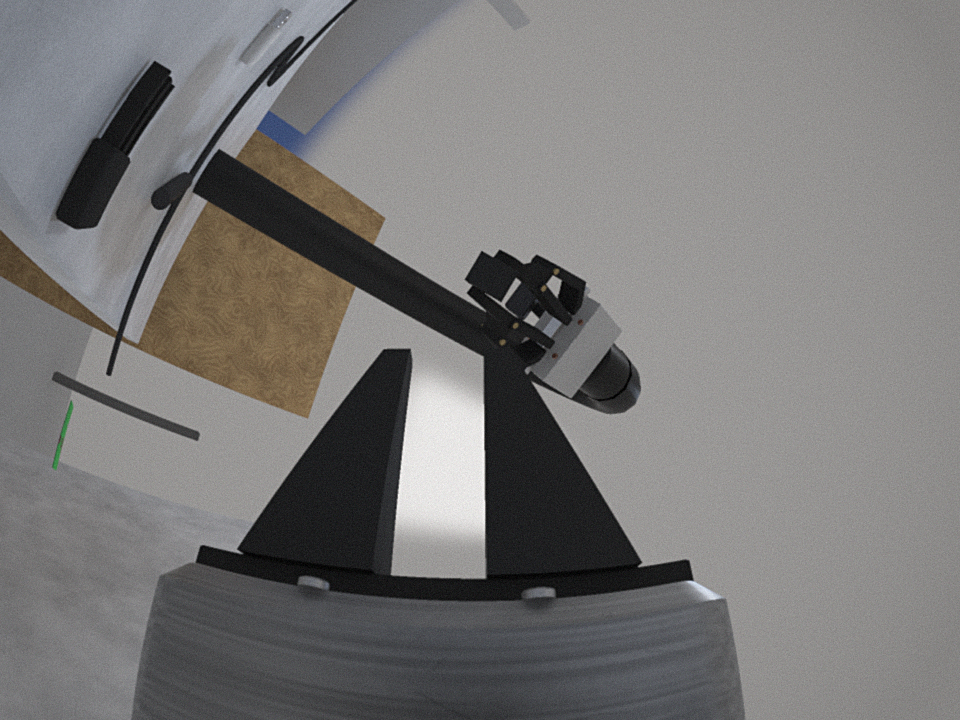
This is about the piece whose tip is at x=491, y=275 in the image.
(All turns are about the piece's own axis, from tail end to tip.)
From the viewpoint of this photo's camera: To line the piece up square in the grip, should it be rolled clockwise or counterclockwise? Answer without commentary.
clockwise
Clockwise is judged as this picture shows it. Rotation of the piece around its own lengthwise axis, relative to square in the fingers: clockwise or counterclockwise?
counterclockwise
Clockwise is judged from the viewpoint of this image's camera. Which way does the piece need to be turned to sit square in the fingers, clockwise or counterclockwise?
clockwise
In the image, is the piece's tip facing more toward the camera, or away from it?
toward
